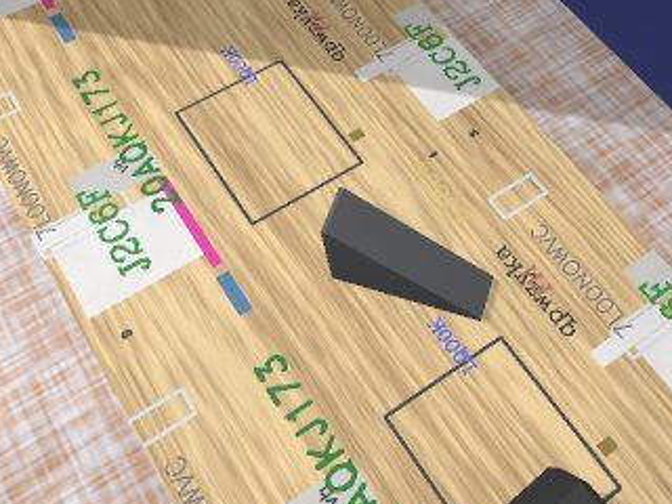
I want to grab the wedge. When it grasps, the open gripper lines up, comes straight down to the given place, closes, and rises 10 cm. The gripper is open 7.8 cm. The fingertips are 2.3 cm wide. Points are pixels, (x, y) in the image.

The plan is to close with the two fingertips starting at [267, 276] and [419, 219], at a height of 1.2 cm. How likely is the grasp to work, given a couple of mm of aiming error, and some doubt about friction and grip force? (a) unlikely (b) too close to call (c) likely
b
